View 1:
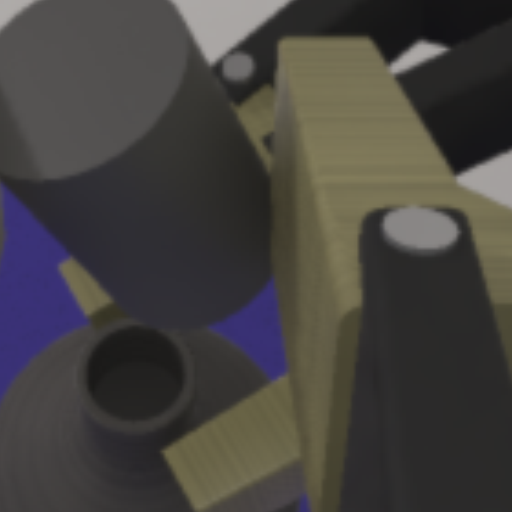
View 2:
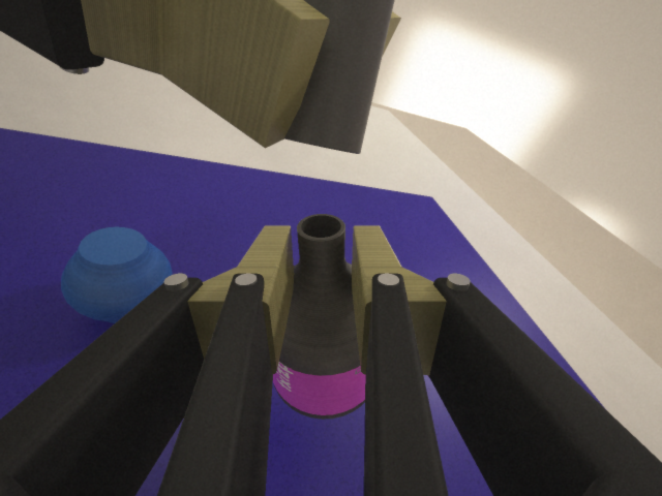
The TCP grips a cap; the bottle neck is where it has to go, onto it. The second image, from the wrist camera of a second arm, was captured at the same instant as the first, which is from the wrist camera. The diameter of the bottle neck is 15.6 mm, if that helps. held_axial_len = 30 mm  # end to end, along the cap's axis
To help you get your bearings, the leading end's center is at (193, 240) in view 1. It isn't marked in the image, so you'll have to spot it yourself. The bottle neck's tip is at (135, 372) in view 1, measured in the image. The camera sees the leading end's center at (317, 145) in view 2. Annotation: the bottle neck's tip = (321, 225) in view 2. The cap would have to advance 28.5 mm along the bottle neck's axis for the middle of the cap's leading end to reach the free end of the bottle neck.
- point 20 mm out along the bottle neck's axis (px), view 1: (131, 306)
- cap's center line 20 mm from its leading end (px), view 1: (119, 138)
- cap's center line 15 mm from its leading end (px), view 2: (329, 75)
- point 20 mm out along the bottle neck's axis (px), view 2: (319, 166)
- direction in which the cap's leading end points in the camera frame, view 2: [-0.20, 0.92, 0.33]
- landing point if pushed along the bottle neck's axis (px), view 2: (320, 240)
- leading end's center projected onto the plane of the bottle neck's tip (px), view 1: (188, 344)
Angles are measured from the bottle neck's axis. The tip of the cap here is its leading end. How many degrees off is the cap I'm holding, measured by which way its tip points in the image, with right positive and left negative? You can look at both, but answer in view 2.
-13°
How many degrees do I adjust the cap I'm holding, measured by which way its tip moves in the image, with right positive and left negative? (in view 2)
13°
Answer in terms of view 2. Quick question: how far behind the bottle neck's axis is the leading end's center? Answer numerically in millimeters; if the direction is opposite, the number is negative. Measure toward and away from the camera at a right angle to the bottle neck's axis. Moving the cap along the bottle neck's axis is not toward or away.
-7.8
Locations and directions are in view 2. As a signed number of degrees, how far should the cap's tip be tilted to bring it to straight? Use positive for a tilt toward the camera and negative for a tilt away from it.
-17°
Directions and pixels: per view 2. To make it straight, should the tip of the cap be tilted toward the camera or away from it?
The tip should be tilted 17° away from the camera.
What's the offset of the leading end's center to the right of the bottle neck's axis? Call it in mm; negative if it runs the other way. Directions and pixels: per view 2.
-0.4
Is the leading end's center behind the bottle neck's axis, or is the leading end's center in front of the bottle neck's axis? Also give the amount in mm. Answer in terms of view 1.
3.8 mm behind
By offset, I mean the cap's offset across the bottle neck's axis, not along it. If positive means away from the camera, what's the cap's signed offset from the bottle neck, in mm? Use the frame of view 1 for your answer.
+3.8 mm
